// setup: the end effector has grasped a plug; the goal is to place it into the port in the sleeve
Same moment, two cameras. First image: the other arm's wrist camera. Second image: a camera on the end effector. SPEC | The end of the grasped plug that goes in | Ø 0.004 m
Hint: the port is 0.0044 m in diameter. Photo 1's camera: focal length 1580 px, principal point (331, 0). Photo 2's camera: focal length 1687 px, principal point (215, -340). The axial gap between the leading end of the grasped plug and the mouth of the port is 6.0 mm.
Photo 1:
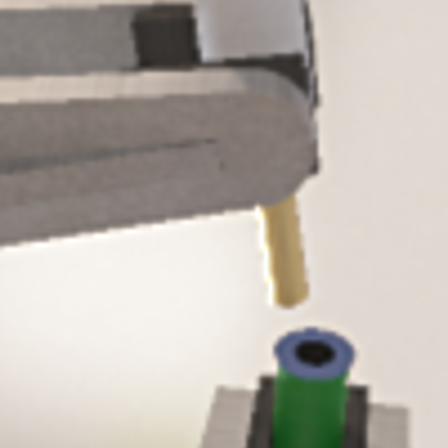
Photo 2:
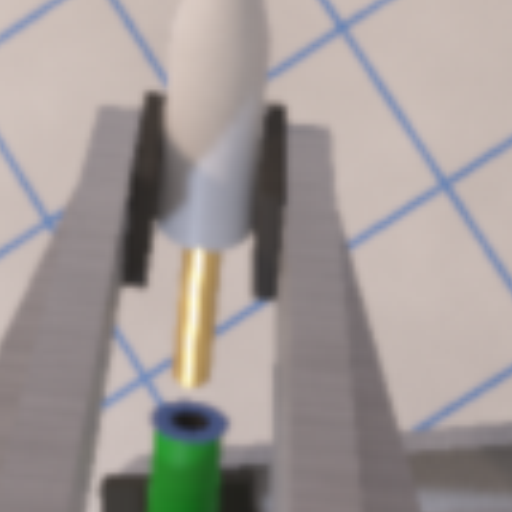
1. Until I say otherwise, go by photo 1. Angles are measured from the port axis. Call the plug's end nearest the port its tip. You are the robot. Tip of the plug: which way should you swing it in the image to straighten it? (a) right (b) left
b
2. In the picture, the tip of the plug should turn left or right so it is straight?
left
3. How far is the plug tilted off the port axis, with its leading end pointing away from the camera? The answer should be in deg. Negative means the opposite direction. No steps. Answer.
+1
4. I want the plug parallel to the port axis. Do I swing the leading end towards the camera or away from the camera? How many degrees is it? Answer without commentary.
Towards, 1°
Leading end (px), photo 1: (289, 300)
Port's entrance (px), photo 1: (314, 353)
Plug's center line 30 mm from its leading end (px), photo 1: (251, 24)
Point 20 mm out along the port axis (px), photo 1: (329, 179)
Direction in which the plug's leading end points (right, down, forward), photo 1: [0.10, 0.90, 0.41]
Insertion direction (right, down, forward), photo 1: [-0.08, 0.91, 0.41]
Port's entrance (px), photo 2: (189, 421)
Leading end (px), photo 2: (190, 379)
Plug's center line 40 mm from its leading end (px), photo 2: (223, 20)
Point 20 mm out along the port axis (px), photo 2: (205, 234)
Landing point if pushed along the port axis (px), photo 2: (186, 435)
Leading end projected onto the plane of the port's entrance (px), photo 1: (285, 350)
